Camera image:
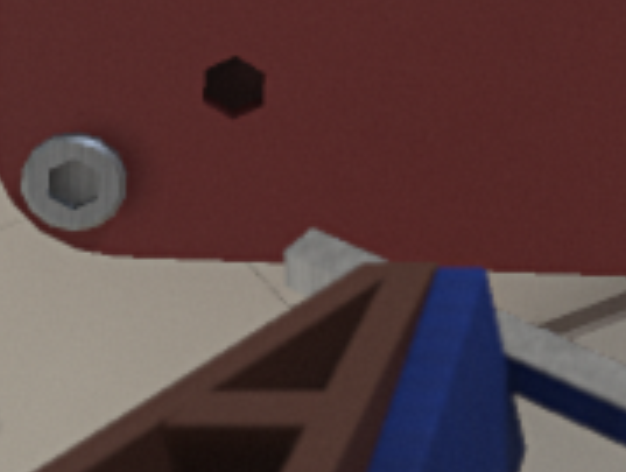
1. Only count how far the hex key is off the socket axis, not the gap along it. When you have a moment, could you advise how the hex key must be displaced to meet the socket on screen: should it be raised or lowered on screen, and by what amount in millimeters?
Raised, 4.4 mm
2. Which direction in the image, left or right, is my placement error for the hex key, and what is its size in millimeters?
Right, 3.6 mm
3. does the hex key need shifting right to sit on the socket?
no
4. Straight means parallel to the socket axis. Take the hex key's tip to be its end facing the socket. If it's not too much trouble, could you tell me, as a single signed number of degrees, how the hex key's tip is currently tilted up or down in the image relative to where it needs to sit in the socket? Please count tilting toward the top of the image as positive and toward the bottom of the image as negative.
+6°
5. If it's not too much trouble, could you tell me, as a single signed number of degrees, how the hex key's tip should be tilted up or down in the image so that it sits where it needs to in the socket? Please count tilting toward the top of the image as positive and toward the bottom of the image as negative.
-6°
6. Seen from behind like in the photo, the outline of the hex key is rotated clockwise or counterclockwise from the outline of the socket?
counterclockwise
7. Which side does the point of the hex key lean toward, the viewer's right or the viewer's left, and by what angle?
The viewer's left, 29°
